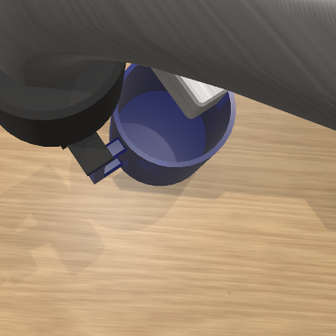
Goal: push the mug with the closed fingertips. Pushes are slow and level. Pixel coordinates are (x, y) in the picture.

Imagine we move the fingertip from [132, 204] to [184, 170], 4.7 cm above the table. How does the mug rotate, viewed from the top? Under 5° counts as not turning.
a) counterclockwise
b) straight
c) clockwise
a
